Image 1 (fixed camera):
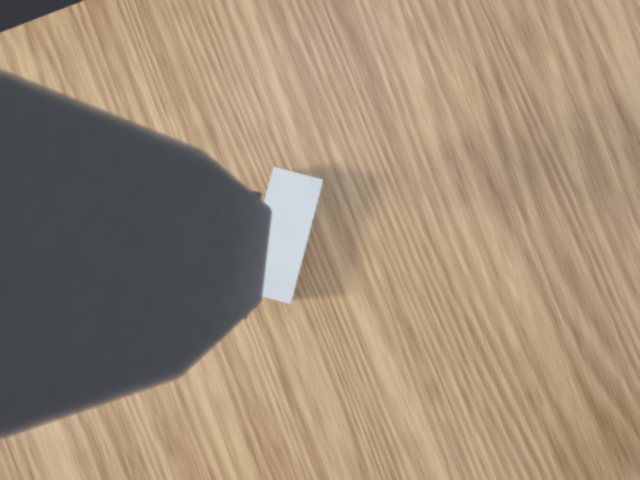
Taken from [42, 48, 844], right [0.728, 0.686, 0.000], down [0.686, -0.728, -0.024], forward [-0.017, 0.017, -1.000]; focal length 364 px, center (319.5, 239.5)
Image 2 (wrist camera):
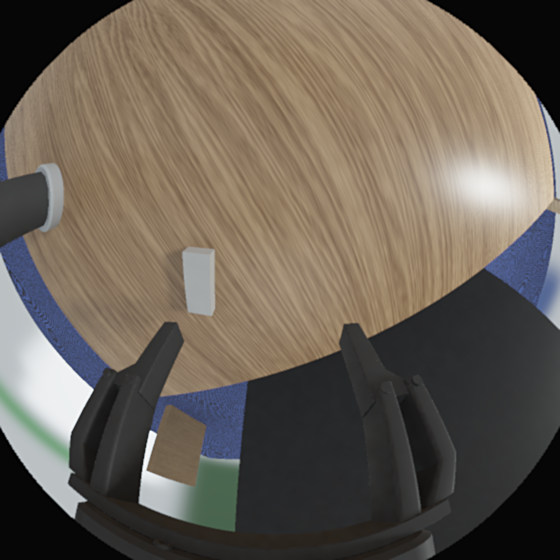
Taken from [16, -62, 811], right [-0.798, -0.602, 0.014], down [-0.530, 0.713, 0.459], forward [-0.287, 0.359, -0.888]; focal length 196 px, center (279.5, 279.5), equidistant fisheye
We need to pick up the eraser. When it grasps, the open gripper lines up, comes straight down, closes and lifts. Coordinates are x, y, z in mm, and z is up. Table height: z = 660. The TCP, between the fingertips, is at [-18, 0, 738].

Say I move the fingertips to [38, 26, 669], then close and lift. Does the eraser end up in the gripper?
Yes

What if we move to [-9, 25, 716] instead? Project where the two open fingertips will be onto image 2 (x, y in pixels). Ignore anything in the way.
[171, 325] and [295, 329]

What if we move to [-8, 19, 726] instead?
[167, 328] and [301, 333]
